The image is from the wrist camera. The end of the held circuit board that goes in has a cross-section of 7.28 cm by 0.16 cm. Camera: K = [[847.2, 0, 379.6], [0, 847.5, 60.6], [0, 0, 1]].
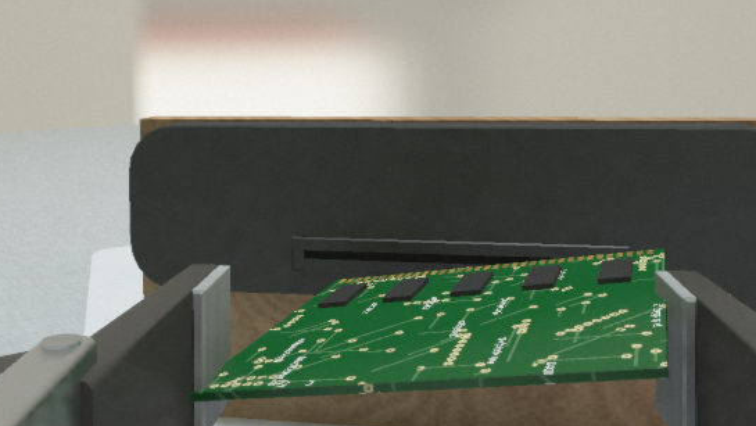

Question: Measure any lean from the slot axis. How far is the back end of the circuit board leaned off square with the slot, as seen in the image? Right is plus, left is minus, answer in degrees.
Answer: -7.9°
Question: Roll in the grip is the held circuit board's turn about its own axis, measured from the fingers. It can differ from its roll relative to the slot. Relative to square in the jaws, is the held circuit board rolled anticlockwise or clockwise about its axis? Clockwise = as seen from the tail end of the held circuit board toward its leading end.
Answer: Anticlockwise
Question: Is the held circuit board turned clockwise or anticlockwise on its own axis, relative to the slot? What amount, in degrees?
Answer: Anticlockwise, 9.4 degrees
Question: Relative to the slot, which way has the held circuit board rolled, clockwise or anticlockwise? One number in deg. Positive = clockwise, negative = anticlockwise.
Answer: -9.4
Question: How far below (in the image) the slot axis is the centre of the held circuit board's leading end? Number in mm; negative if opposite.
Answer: -1.6
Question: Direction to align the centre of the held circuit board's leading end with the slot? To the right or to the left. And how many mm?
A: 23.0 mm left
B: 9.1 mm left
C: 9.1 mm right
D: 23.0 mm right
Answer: B
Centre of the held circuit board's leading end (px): (491, 268)
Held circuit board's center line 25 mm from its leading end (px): (466, 302)
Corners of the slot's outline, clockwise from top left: (307, 250), (611, 259), (611, 268), (307, 258)
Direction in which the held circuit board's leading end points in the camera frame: [0.31, -0.02, 0.95]
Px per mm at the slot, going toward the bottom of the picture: 4.2
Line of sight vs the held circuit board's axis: 18.3 degrees
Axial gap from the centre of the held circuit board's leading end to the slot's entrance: 12.4 mm
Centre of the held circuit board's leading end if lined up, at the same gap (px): (449, 273)
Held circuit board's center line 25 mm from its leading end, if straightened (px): (484, 303)
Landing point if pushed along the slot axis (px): (494, 254)
